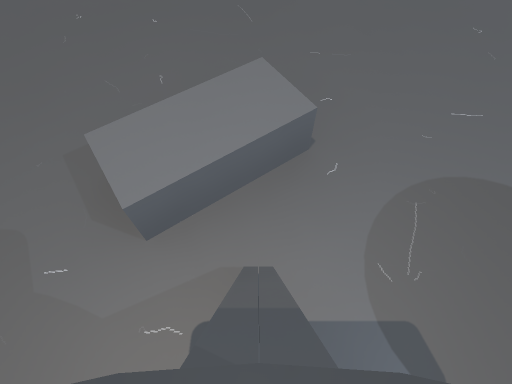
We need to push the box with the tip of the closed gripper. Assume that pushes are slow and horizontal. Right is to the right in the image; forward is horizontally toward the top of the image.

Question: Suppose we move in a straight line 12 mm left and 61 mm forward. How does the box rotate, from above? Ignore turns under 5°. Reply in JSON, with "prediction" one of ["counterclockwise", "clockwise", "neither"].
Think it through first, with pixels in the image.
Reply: The push goes from [258, 272] to [228, 125].
In the image, it goes mostly up.
The center of mass is at [208, 142]. Projected to the push's height, it's at [209, 149].
The push's line passes right of the center of mass.
Pushing up, right of the center of mass, turns it counterclockwise.
Answer: {"prediction": "counterclockwise"}
